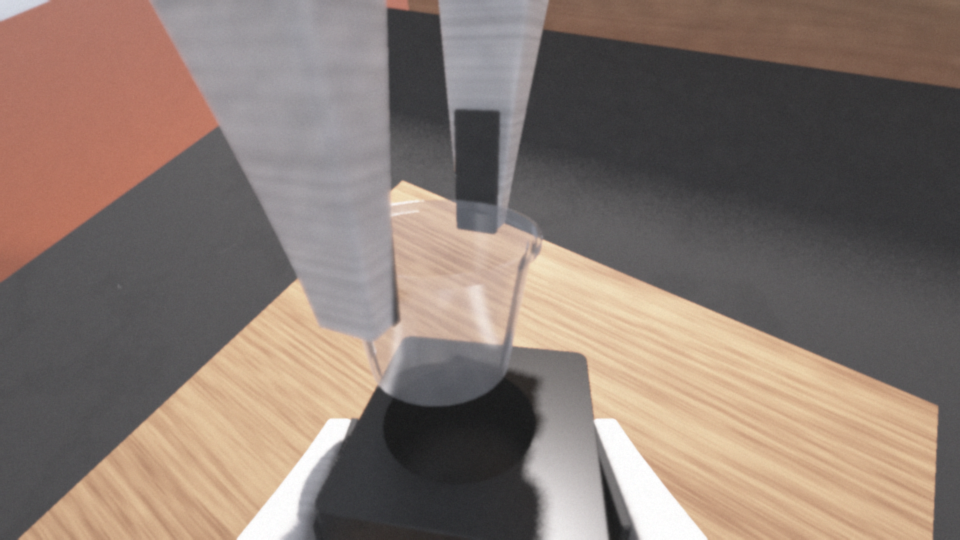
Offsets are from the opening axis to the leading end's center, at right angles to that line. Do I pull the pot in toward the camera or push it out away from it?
Pull it in toward the camera, 8 mm.
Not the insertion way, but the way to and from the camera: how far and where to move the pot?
8 mm closer to the camera
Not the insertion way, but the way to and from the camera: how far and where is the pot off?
8 mm too far from the camera
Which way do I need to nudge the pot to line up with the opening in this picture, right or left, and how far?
Right, 4 mm
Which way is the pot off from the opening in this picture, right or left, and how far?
Left, 4 mm
